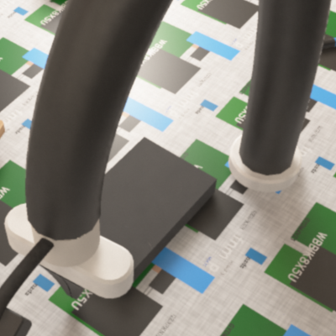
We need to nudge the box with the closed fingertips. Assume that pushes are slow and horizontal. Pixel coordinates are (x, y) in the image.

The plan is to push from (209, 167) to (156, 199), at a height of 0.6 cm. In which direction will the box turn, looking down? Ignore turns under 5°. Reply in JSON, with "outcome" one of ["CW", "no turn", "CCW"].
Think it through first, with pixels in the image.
In the image, it goes mostly left.
The center of mass is at (135, 208).
The push's line passes through the center of mass.
Pushing left, through the center of mass, slides it with almost no turn.
Answer: {"outcome": "no turn"}
